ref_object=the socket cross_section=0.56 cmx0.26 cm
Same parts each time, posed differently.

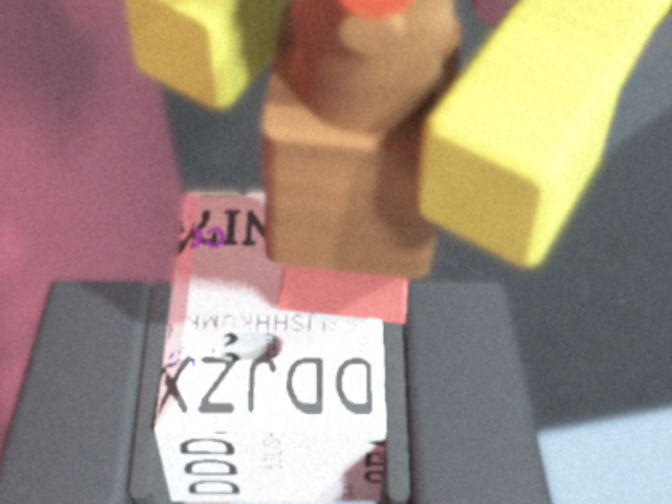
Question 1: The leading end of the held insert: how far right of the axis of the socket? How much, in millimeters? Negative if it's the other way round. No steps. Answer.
+7.7
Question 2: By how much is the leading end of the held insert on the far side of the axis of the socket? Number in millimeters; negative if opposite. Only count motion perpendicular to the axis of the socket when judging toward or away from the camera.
-0.9
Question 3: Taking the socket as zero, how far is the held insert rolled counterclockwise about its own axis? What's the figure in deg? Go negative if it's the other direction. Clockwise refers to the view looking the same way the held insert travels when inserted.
-5
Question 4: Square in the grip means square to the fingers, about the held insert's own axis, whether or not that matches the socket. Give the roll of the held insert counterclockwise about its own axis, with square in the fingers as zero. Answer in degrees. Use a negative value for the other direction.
+27
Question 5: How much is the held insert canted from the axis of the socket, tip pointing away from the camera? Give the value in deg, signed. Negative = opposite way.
+5
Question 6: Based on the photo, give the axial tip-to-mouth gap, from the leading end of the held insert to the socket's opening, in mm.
5.9

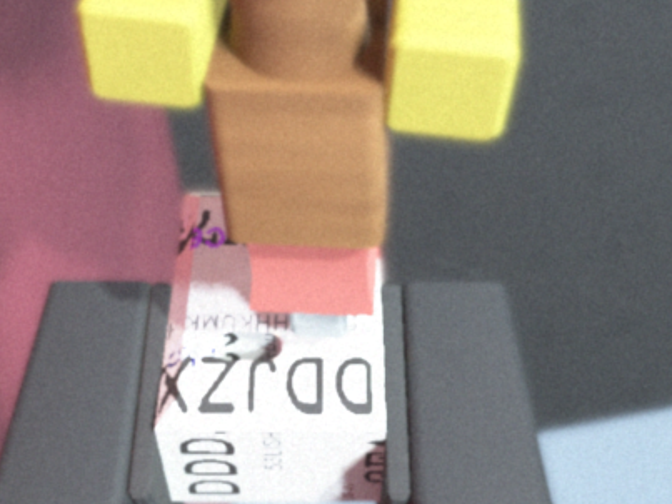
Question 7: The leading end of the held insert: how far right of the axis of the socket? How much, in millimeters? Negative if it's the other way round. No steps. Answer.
+6.0
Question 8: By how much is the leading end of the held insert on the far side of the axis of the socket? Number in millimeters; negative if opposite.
-1.2
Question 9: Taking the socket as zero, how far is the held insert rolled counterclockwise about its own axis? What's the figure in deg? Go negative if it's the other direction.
-5
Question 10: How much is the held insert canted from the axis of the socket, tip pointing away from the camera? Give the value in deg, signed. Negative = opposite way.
-6
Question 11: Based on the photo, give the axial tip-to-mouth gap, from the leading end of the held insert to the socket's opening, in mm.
3.8

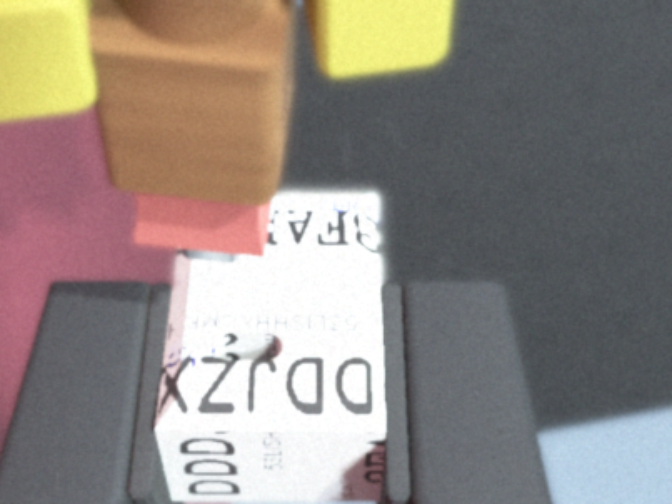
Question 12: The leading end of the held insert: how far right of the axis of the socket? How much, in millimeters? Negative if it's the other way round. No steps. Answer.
-2.2
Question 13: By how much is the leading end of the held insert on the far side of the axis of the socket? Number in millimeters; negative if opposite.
+2.2
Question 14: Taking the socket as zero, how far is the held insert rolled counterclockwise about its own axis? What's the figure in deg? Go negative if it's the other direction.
-5
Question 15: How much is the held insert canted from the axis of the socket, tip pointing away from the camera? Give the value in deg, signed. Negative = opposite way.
+6
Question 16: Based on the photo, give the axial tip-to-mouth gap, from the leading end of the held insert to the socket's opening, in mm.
11.1
